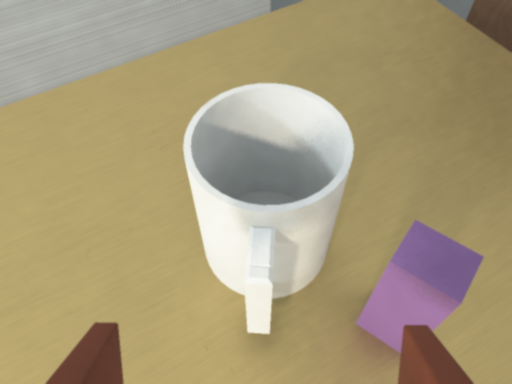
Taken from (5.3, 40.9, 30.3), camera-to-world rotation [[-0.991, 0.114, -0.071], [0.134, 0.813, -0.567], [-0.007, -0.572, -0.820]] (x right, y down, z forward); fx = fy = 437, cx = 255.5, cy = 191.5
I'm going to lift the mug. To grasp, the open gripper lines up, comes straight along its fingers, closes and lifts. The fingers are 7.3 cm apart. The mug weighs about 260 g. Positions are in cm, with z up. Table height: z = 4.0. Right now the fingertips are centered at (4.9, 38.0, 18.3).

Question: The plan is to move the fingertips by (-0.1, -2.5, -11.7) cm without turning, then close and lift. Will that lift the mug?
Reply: No.

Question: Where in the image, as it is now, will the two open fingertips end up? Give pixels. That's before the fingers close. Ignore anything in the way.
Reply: (184, 367) and (326, 369)

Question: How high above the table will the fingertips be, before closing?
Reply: 2.7 cm
